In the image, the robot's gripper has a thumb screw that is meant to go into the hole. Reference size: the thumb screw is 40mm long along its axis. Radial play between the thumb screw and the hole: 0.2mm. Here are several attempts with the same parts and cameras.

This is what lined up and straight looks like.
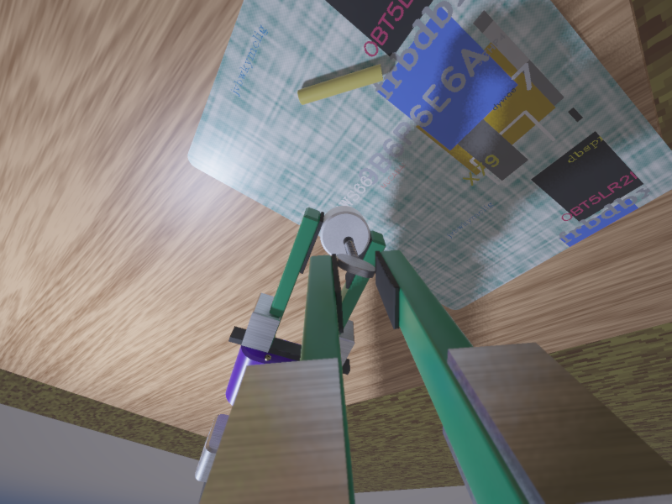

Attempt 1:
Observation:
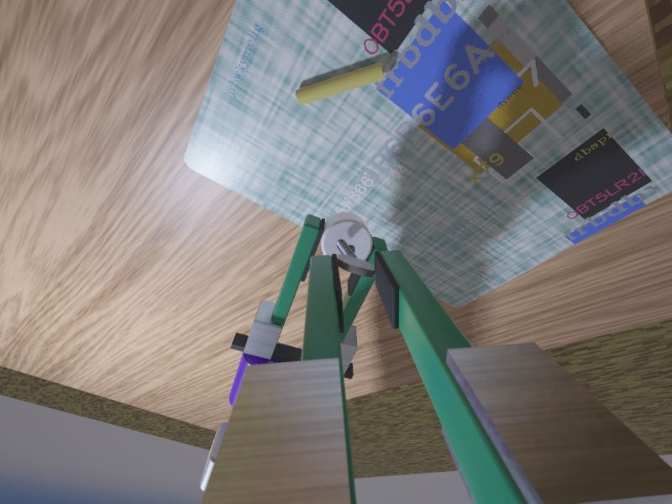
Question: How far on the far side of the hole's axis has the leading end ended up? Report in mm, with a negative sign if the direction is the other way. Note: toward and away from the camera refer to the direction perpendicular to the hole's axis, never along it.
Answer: -6.0
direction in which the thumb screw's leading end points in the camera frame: [-0.22, -0.34, 0.92]
